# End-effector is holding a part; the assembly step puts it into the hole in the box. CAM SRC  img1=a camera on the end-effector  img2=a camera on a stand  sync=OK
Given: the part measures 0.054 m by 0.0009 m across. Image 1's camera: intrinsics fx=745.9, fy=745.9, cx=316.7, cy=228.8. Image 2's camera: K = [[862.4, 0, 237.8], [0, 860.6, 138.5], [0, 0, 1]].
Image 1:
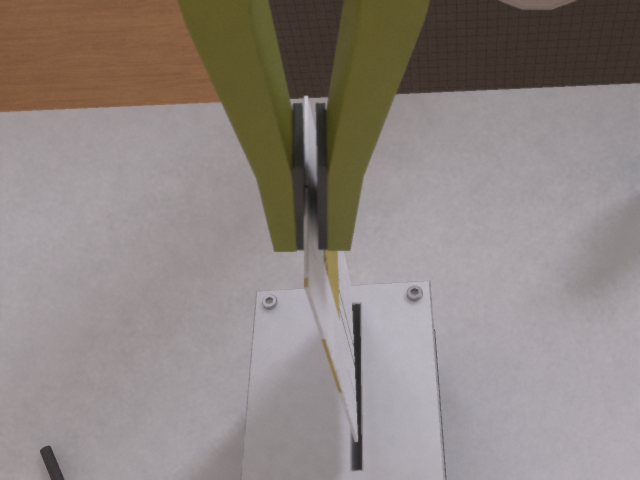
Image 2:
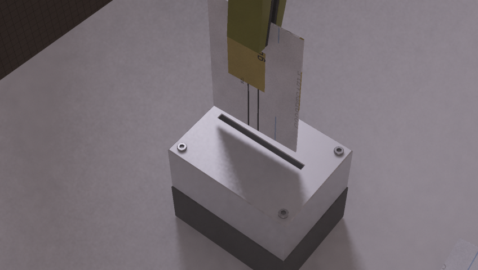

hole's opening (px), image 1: x=356, y=380
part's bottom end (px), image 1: x=352, y=357
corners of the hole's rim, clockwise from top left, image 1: x=350, y=303, x=360, y=303, x=361, y=469, x=351, y=469
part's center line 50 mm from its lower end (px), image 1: x=329, y=270
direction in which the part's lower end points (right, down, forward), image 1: [0.16, 0.58, 0.80]
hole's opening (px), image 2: x=260, y=140
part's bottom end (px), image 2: x=254, y=128
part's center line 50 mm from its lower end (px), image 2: x=254, y=66
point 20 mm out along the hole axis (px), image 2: x=260, y=118
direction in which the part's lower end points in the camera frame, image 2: [0.01, 0.59, 0.80]
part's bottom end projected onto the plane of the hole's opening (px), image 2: x=254, y=137
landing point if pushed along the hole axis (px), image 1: x=355, y=368
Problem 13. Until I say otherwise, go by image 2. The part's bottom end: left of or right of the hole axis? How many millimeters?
left, 3 mm
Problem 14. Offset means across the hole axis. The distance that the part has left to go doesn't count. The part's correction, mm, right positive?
3 mm
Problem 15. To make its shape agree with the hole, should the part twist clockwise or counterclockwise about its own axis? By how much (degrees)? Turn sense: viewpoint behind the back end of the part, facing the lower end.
clockwise, 2°
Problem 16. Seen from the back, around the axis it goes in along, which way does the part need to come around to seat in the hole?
Clockwise
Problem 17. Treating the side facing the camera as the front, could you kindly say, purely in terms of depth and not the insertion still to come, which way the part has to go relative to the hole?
Toward the front
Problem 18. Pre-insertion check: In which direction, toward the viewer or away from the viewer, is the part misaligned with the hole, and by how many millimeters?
Away from the viewer, 3 mm
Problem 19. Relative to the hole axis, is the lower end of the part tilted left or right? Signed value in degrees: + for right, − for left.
0
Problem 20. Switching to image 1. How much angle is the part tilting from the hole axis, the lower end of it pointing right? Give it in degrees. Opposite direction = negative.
0
